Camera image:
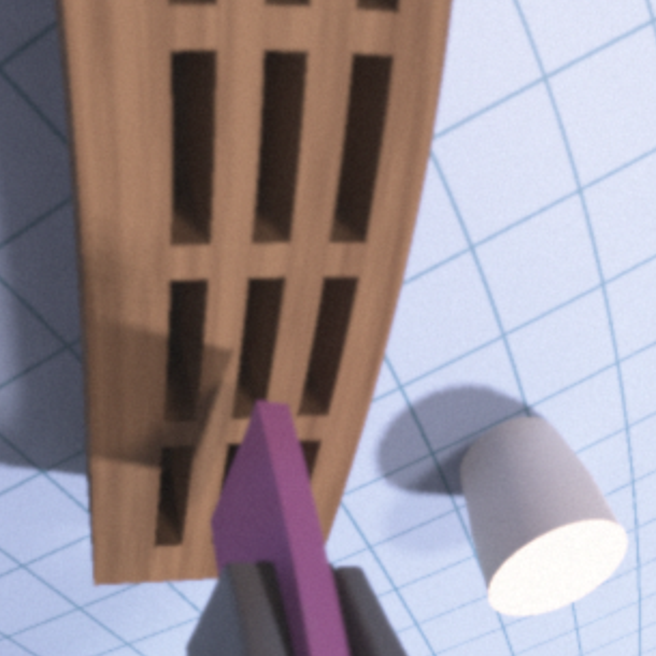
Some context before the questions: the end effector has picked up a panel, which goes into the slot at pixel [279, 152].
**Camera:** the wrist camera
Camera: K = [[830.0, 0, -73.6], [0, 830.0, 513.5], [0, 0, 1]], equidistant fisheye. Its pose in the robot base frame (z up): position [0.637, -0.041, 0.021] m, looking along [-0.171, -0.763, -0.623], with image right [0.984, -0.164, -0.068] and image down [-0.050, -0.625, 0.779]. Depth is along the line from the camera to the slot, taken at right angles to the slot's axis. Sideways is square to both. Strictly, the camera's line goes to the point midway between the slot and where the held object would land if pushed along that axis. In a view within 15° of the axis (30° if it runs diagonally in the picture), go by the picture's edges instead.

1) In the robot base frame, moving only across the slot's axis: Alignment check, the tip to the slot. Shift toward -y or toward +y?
+y

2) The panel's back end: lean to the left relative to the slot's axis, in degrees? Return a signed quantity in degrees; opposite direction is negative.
+1.3

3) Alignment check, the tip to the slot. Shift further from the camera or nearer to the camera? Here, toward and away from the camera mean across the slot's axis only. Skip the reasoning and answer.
Nearer

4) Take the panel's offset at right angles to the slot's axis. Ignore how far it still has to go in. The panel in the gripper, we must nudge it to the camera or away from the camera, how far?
To the camera, 36 mm.

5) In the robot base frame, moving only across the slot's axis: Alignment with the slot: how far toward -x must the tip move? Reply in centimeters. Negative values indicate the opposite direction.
-0.2

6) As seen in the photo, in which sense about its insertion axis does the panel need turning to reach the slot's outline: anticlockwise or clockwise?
anticlockwise

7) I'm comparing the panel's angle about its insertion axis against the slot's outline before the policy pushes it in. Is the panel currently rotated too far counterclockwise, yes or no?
No.

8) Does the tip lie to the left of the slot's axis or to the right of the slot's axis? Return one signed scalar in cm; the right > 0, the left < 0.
-1.6

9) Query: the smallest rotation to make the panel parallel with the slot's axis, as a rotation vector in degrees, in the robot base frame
[1, 2, 0]

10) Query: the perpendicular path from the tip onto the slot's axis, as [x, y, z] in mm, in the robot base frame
[1.5, 39.7, 0.0]

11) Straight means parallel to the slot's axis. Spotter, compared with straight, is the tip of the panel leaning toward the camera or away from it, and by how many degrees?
Away from the camera, 1.7°

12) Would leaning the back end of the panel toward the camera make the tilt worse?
Yes
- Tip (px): [246, 465]
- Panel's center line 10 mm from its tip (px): [258, 526]
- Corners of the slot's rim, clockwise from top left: [263, 49], [308, 50], [290, 243], [251, 243]
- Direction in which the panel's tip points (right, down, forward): [0.10, -0.77, 0.63]
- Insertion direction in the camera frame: [0.07, -0.78, 0.62]
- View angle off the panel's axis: 48.2°
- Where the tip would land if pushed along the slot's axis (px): [236, 421]
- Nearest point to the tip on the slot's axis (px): [300, 188]
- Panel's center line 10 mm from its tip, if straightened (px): [261, 527]
